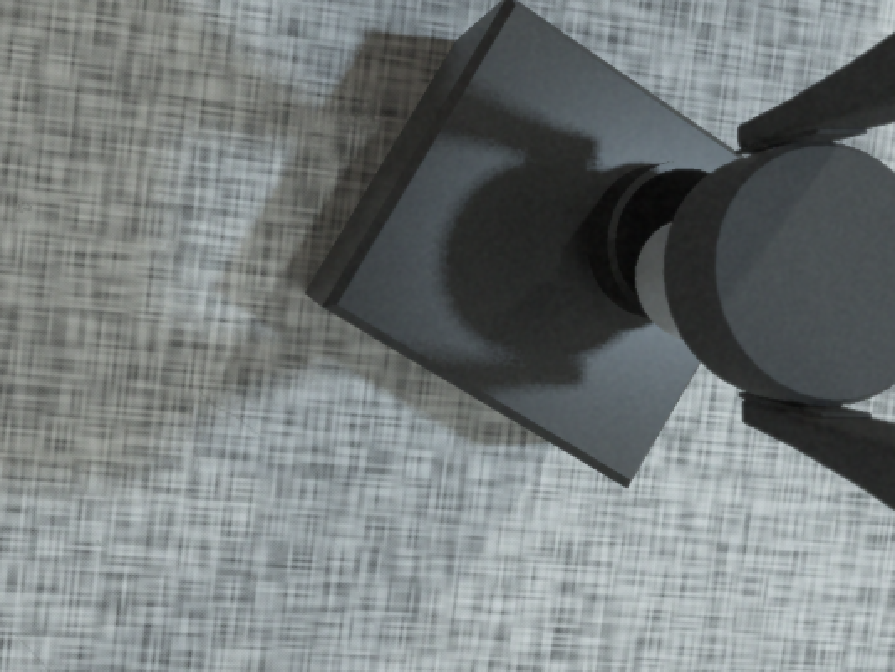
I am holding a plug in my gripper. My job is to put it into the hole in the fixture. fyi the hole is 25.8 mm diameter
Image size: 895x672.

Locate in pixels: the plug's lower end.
[692, 279]

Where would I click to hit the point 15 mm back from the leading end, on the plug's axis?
[762, 275]

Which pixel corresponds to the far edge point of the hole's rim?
[751, 246]

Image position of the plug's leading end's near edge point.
[635, 276]

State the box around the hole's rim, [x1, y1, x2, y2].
[615, 168, 751, 314]

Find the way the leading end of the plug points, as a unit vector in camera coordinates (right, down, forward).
[-0.12, 0.06, 0.99]

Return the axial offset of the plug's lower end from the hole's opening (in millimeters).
2.1

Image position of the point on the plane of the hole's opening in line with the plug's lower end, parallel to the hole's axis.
[684, 278]

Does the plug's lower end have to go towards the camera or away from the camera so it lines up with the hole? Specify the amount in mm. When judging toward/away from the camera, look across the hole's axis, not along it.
0.5 mm towards

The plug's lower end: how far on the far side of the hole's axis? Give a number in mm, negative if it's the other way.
0.5

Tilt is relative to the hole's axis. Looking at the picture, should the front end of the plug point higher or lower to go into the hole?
higher

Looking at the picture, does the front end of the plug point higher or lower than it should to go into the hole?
lower

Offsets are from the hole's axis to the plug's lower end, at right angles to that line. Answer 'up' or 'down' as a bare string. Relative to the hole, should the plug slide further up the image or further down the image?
up

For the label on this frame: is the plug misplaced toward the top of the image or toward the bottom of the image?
Bottom

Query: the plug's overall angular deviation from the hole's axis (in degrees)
6.2
